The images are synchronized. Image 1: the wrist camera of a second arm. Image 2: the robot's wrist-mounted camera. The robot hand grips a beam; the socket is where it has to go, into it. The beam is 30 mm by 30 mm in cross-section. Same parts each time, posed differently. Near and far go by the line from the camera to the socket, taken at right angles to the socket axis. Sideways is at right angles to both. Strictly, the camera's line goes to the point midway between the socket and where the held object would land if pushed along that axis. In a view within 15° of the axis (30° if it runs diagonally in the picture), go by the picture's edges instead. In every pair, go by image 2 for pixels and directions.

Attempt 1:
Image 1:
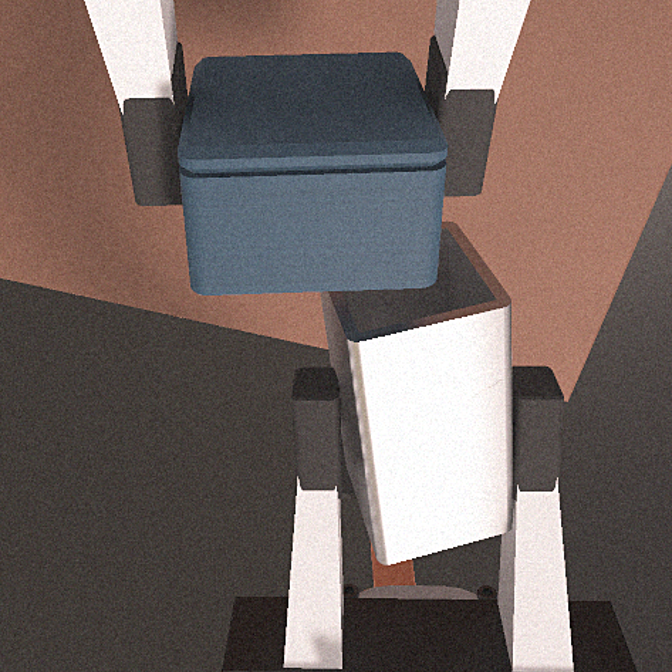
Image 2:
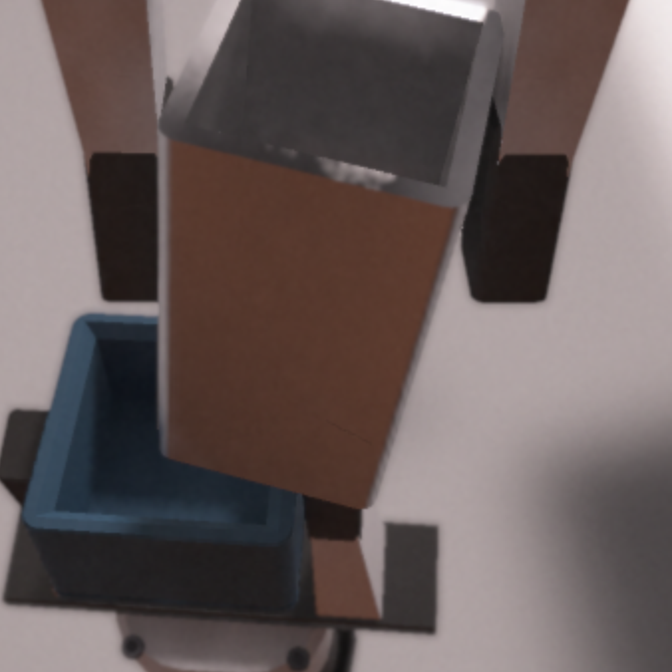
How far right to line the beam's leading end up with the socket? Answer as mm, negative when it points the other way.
-17.3
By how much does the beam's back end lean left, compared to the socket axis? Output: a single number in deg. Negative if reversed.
-6.7
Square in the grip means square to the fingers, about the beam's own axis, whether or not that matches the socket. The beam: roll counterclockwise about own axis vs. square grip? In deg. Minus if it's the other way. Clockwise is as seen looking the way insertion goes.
-14.4
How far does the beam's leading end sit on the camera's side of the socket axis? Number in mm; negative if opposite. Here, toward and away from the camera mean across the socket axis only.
6.7
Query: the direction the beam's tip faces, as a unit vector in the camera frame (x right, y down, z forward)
[-0.09, 0.63, 0.77]

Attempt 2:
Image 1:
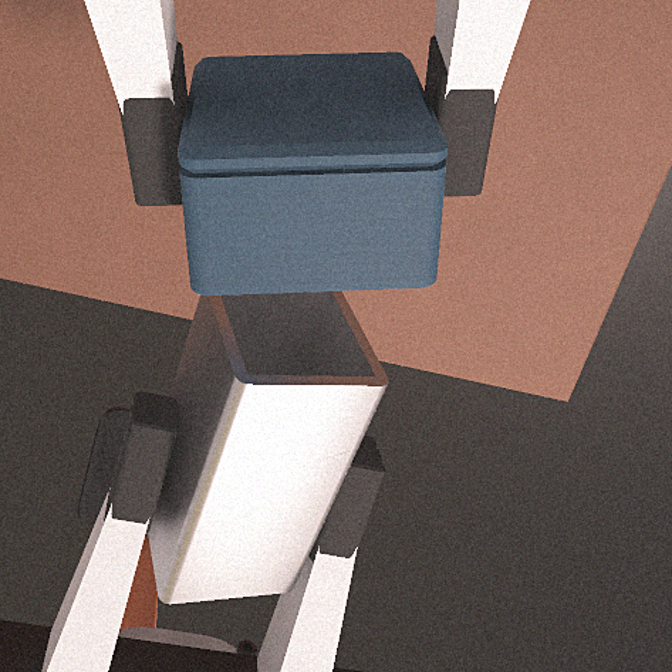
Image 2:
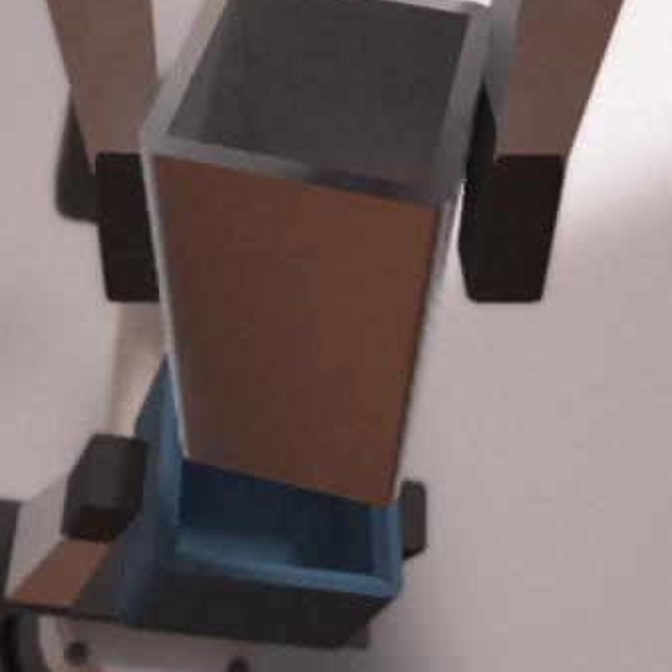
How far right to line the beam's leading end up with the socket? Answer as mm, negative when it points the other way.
2.6
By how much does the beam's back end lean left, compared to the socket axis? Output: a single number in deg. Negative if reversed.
15.9
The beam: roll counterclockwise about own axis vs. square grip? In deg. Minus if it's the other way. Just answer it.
-15.1
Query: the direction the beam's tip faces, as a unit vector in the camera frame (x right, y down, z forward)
[-0.02, 0.62, 0.78]

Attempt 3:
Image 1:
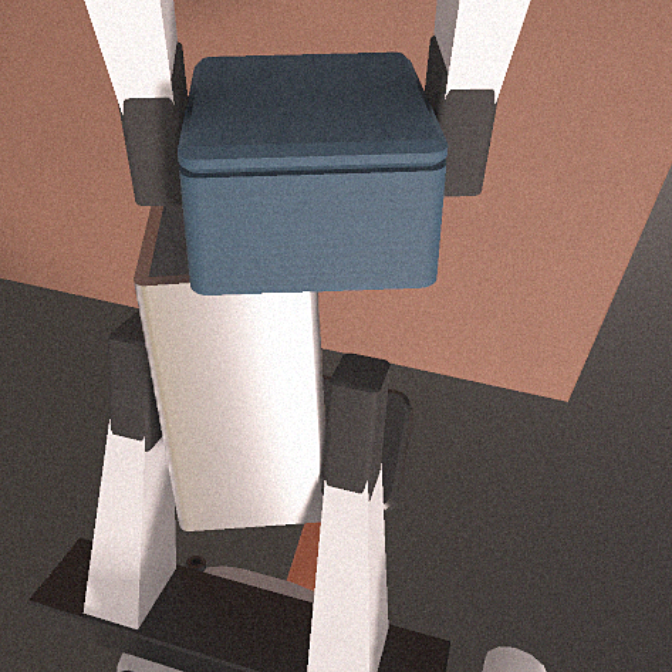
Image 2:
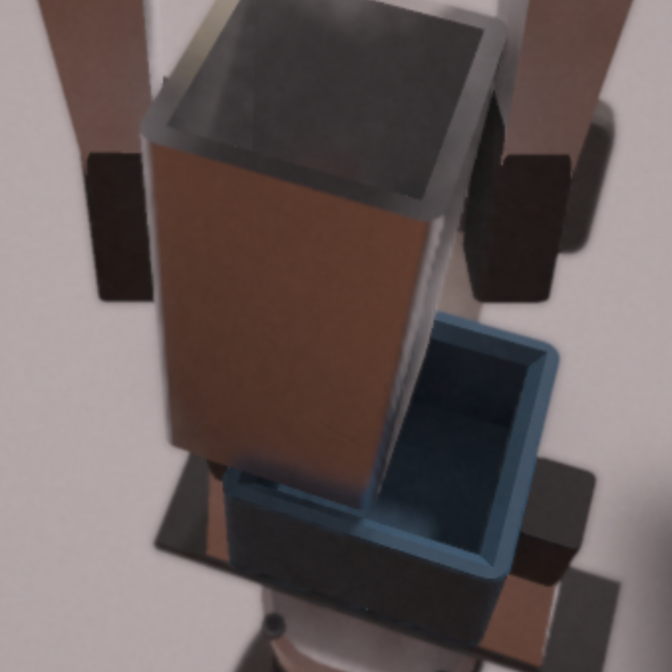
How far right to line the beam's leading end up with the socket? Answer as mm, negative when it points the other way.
14.0
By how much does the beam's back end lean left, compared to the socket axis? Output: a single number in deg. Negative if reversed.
-2.3
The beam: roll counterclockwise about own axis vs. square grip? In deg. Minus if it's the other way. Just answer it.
-19.5
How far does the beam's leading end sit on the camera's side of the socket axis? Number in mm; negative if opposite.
-2.5
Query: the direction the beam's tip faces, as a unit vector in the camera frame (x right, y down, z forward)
[-0.06, 0.61, 0.79]
